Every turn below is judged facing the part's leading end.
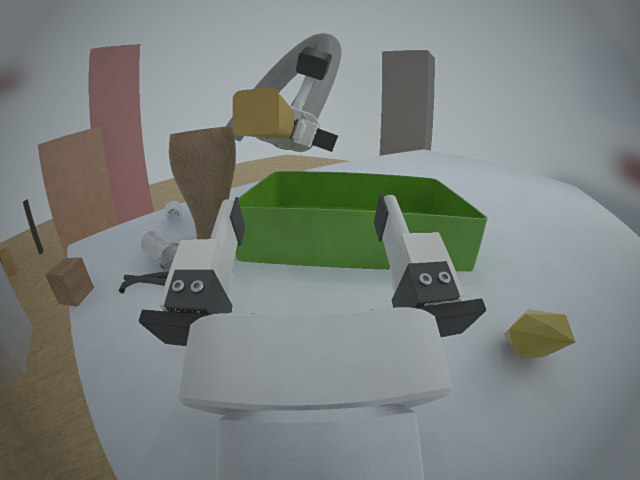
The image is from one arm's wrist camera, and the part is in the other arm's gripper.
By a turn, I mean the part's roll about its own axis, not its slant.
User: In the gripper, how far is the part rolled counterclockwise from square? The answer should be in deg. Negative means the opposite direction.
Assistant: 20

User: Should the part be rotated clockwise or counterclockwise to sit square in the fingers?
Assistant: clockwise
